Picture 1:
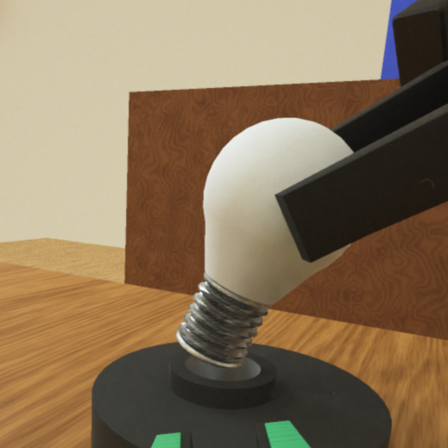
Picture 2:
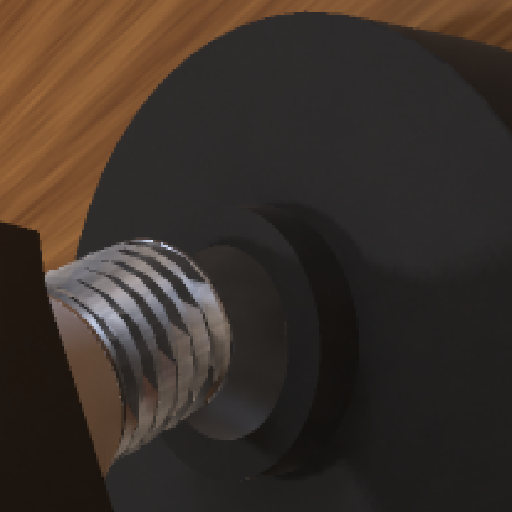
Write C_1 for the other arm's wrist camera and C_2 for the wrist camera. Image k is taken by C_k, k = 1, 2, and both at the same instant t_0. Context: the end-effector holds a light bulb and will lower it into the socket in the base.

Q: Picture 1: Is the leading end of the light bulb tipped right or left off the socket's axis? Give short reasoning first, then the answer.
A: Leading end at (207, 349)
50 mm back along its center line: (272, 220)
If it were straight, that would be at (217, 206)
The difference has a component of 55.9 px right
At about 3.09 px/mm, that's 55.9 / 3.09 = 18.1 mm
Its back end leans asin(18.1 / 50) = 21° that way, so its leading end points left
=> left

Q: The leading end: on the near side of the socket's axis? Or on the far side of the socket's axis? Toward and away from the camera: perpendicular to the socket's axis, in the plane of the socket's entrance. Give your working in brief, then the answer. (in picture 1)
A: Picture 1: leading end at (207, 349), socket at (222, 365)
Picture 2: leading end at (159, 324), socket at (219, 343)
Let g be the gap along the axis, d the offset away from picture 1's camera, and s the offset to the right in picture 1
s ≈ -5.8 mm
In picture 1 it looks 5.1 mm out along the axis: 0.93 g + 0.37 d + 0.01 s = 5.1
In picture 2 it looks 8.2 mm out along the axis: 0.74 g - 0.5 d - 0.44 s = 8.2
Solving: g = 6.3 mm, d = -1.9 mm
=> near side

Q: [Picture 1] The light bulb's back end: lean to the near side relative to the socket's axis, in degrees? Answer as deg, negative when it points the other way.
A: 3

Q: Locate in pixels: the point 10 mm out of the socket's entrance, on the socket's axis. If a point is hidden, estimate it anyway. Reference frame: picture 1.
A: (224, 339)

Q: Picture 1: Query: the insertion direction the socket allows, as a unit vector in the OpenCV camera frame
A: [-0.05, 0.97, 0.23]

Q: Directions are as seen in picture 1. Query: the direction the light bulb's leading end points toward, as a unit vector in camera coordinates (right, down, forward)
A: [-0.41, 0.87, 0.28]

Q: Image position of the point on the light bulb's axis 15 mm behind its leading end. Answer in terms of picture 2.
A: (93, 360)

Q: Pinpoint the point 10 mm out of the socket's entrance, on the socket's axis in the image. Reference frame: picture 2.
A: (164, 346)

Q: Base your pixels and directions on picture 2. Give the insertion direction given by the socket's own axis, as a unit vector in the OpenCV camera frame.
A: [0.84, 0.04, 0.55]

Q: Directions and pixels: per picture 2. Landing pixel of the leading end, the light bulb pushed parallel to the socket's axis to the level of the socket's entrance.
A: (194, 323)

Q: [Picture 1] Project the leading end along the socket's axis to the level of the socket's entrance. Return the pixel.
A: (206, 366)
